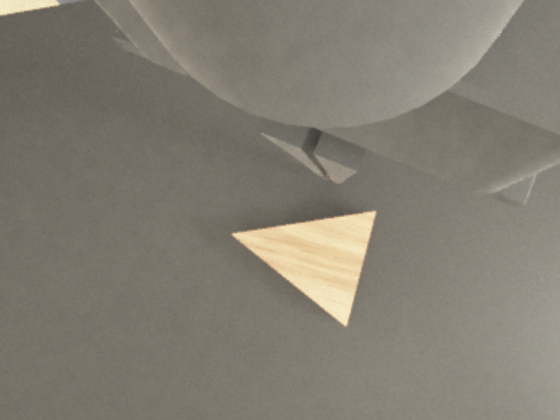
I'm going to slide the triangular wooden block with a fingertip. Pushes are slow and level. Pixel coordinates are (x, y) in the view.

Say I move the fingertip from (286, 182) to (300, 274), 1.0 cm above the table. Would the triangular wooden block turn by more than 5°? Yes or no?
Yes

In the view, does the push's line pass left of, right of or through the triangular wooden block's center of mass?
Left of it

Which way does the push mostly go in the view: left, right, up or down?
down
